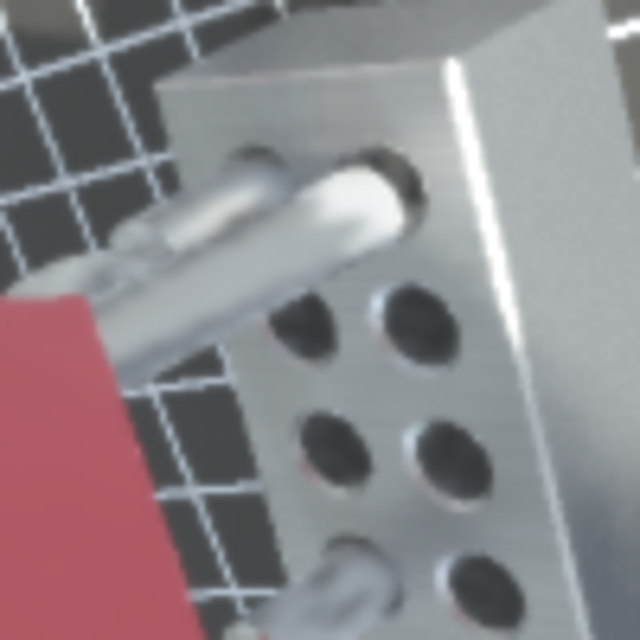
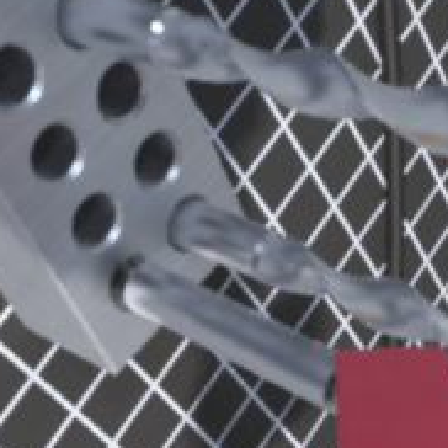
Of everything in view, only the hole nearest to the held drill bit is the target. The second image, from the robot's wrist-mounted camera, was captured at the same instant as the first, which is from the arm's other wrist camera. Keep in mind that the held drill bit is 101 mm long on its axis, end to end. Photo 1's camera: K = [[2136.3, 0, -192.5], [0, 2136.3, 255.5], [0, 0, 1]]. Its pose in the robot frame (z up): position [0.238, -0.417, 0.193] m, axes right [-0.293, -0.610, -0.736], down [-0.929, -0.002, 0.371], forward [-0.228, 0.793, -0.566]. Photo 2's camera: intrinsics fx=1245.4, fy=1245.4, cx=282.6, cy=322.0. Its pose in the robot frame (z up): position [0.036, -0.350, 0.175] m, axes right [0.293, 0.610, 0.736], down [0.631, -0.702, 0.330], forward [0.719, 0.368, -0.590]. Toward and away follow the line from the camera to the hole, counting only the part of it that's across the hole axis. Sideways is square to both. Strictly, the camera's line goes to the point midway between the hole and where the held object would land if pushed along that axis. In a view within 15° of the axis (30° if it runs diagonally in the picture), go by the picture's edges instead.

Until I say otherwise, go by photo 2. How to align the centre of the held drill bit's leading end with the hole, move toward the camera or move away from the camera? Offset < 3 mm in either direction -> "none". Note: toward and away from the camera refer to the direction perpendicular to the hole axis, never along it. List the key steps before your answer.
Photo 2: leading end at [140, 284], hole at [133, 283]
Photo 1: leading end at [369, 207], hole at [380, 190]
Let g be the gap along the axis, d the offset away from photo 2's camera, and s the offset downward in photo 2
s ≈ -0.3 mm
In photo 2 it looks 1.2 mm out along the axis: 0.73 g + 0.68 d = 1.2
In photo 1 it looks 0.9 mm across the axis (down is positive): -1.0 d - 0.03 s = 0.9
Solving: g = 2.5 mm, d = -0.9 mm
So: none

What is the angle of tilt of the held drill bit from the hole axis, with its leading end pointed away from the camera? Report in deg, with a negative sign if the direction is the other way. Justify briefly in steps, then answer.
If it were straight, the held drill bit would be seen about 47° from end-on
It's seen about 50° from end-on
Its tail end leans 50 - 47 = 3° away from the camera, so its leading end points toward the camera
So: -3

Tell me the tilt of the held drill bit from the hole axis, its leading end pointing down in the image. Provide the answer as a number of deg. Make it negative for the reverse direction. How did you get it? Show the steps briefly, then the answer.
Leading end at [140, 284]
30 mm back along its center line: [271, 349]
If it were straight, that would be at [268, 344]
The difference has a component of 3.8 px down in the image
At about 6.37 px/mm, that's 3.8 / 6.37 = 0.6 mm
Its tail end leans asin(0.6 / 30) = 1° that way, so its leading end points up in the image
So: -1
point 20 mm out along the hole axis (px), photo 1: [257, 264]
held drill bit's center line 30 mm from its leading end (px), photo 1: [174, 310]
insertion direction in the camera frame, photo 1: [0.74, -0.37, 0.57]
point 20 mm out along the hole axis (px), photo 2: [215, 321]
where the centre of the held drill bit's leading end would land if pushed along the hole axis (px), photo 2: [130, 280]
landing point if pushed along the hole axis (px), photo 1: [383, 198]

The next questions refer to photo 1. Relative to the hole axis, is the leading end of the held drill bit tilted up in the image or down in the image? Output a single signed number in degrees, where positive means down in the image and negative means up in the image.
+2
